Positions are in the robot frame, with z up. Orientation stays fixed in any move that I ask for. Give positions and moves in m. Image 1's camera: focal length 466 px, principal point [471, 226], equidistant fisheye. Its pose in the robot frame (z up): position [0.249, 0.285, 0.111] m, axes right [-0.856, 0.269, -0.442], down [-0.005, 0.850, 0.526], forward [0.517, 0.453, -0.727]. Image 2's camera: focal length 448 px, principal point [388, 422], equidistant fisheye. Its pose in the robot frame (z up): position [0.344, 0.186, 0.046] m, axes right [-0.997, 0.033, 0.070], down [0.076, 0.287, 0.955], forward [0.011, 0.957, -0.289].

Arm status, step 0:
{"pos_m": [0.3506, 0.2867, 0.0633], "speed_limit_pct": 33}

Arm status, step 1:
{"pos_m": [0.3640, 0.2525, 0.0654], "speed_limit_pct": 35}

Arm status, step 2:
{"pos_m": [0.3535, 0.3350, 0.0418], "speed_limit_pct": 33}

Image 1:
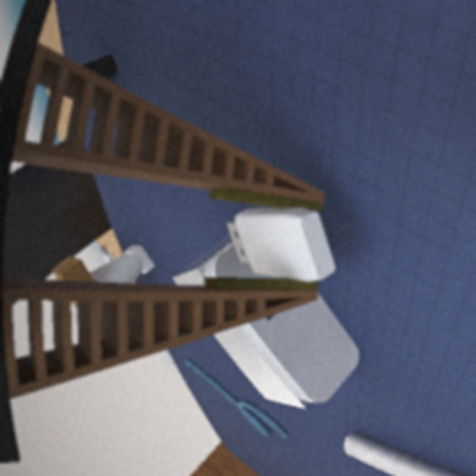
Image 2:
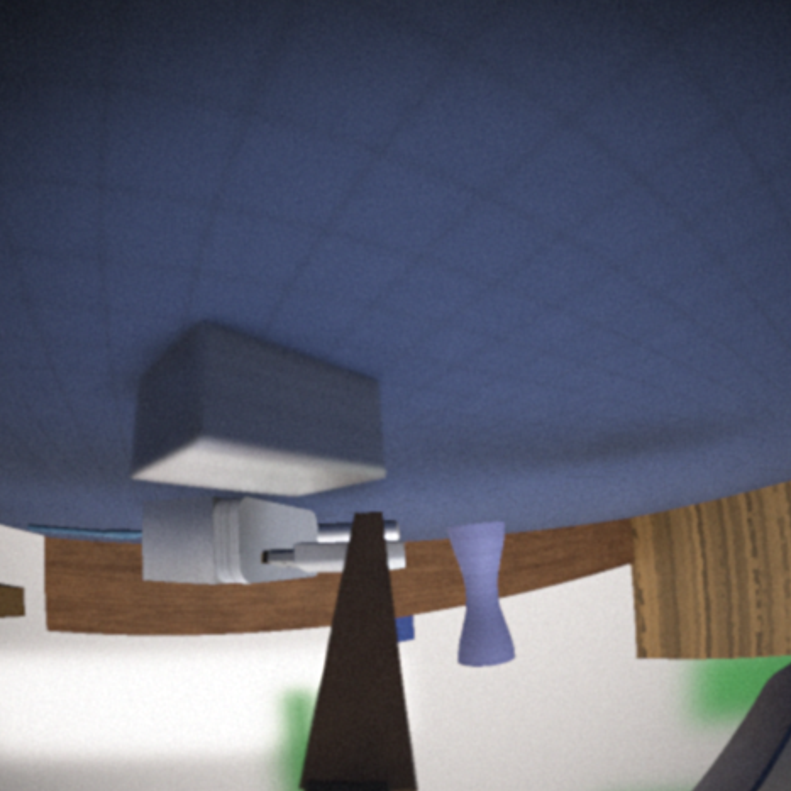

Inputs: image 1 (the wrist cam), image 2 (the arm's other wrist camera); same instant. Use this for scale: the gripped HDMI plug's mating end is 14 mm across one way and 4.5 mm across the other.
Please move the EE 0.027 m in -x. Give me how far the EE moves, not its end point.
[-0.0270, 0.0000, 0.0000]

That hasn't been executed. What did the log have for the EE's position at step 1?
[0.3640, 0.2525, 0.0654]
